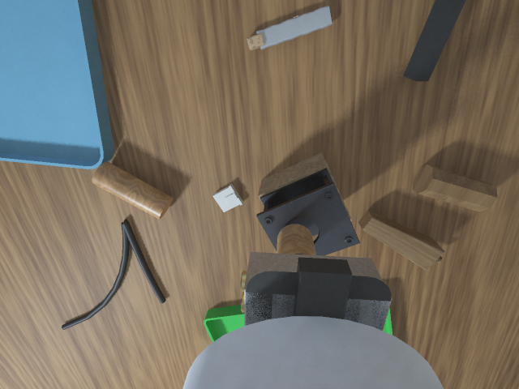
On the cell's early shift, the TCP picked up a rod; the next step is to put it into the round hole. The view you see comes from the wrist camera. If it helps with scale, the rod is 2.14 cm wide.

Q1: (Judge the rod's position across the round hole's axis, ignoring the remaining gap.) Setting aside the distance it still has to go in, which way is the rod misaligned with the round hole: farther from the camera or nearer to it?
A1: Farther
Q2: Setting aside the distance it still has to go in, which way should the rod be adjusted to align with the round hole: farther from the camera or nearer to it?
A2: Nearer
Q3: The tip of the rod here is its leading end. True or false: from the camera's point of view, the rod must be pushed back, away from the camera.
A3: False
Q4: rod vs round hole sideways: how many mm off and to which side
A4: 4.4 mm, left
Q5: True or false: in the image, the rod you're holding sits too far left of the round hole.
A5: True
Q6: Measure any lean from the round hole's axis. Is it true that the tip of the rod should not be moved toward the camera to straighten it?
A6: No
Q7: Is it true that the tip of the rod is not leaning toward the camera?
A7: Yes
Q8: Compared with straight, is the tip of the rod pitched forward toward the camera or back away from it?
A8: The tip is pitched back away from the camera.
